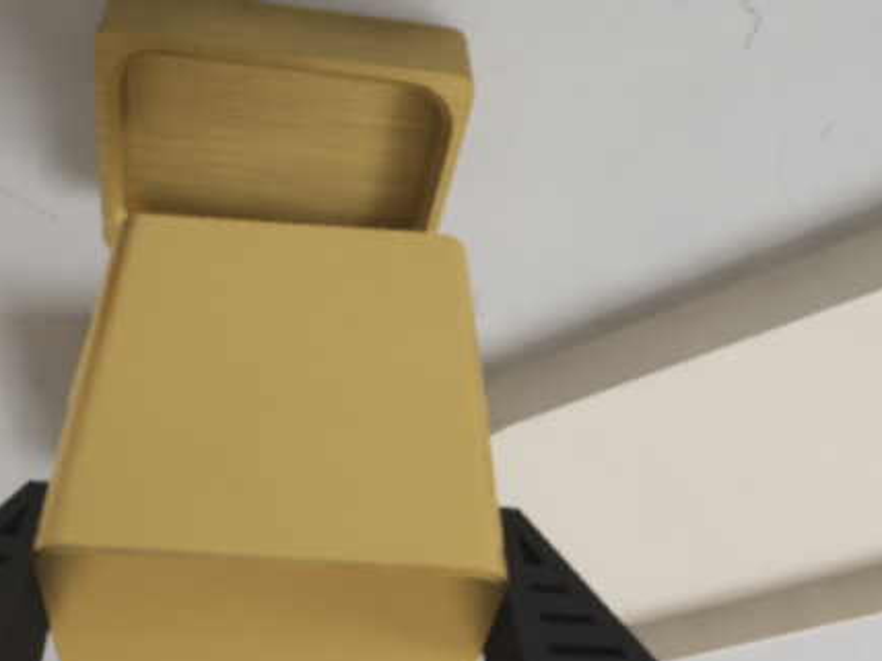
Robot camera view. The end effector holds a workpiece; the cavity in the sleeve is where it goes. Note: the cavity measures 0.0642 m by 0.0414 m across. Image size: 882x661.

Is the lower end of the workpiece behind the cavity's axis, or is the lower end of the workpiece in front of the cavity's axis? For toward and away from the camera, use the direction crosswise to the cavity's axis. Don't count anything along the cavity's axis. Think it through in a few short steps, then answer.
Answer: Leading end at (287, 306), cavity at (275, 172)
Gap along the axis ≈ 45.0 mm
Pushed straight in, it lands at (297, 163)
Its miss has a component of 11.1 px toward the viewer
Scale that way ≈ 4.35 px/mm
Offset = 11.1 / 4.35 = 2.6 mm
=> in front
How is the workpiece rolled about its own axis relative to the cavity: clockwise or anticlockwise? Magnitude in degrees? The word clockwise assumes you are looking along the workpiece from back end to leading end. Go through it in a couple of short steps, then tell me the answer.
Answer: Across its leading end, its midline runs from (126, 295) to (448, 316)
Matched to the cavity, that would run from (126, 287) to (446, 324)
So it's rolled about 4° anticlockwise
=> anticlockwise, 4°
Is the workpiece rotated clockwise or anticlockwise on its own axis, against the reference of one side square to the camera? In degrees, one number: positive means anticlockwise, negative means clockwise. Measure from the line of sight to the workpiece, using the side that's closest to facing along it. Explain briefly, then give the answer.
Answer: Across its leading end, its midline runs from (126, 295) to (448, 316)
Square to the camera, that would run from (126, 295) to (448, 317)
So it's rolled about 0°
=> 0
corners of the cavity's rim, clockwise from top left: (115, 53), (451, 97), (407, 270), (122, 237)
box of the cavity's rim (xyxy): [115, 53, 451, 270]
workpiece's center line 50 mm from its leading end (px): (273, 536)
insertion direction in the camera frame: [0.04, -0.78, 0.63]
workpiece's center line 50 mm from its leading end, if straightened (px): (273, 536)
